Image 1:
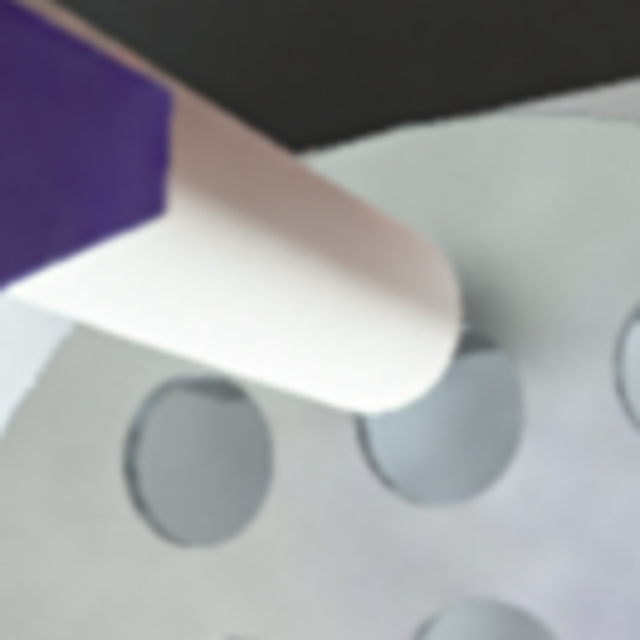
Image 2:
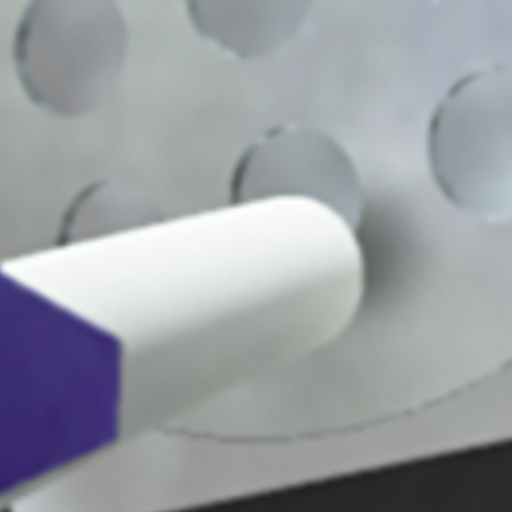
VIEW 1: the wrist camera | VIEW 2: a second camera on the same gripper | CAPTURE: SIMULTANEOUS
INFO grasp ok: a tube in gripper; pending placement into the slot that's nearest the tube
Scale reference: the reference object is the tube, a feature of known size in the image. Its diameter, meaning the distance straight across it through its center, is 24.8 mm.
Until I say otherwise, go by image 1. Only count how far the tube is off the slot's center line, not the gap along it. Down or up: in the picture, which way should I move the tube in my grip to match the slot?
down
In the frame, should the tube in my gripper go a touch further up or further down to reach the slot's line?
down
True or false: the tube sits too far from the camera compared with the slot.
True
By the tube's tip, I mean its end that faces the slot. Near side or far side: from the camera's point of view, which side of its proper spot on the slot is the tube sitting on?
Far side
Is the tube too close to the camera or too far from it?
Too far
